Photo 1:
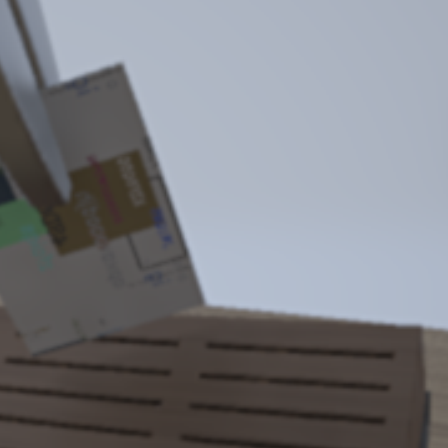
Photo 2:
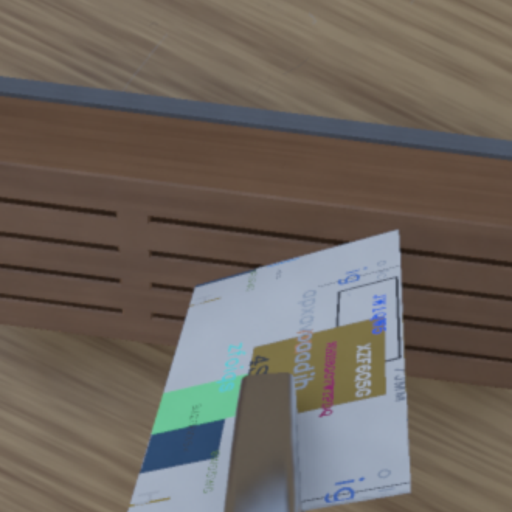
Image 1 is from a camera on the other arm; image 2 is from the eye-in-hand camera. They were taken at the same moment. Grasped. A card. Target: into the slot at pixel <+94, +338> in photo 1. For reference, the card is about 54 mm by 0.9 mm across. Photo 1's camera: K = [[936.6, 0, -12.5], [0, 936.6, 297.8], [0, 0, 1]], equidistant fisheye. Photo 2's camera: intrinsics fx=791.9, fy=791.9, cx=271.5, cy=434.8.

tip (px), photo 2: x=293, y=259
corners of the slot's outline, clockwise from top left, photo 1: x=20, y=331, x=176, y=341, x=175, y=345, x=18, y=335
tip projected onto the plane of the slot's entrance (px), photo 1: x=125, y=344
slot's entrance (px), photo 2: x=254, y=233
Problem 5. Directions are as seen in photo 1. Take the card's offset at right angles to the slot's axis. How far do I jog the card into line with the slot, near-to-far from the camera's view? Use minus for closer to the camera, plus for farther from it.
+7.9 mm
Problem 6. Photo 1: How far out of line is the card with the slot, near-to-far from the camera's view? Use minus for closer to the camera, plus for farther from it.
-7.9 mm
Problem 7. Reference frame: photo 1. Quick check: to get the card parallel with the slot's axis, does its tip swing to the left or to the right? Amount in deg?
right, 2°
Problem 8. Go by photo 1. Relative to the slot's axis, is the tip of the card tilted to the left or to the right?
left
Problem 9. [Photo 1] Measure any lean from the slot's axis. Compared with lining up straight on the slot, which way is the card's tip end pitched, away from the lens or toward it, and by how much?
Toward the lens, 2°
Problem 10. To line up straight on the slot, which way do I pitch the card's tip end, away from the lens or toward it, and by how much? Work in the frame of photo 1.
Away from the lens, 2°
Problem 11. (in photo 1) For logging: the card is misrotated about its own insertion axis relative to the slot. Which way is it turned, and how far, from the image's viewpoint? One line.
counterclockwise 25 degrees
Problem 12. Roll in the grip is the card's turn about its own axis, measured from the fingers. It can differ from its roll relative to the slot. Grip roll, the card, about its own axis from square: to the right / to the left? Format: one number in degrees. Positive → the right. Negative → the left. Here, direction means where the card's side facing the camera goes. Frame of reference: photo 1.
15
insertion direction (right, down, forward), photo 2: [0.10, -0.72, 0.69]
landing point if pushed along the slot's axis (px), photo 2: x=295, y=244
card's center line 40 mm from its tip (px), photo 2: x=279, y=356
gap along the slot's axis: 0.72 cm
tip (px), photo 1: x=118, y=330
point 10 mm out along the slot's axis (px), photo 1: x=84, y=318
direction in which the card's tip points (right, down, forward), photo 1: [0.38, 0.66, 0.65]
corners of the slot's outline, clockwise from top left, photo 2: x=152, y=217, x=357, y=243, x=356, y=248, x=153, y=223
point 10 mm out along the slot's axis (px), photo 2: x=250, y=255
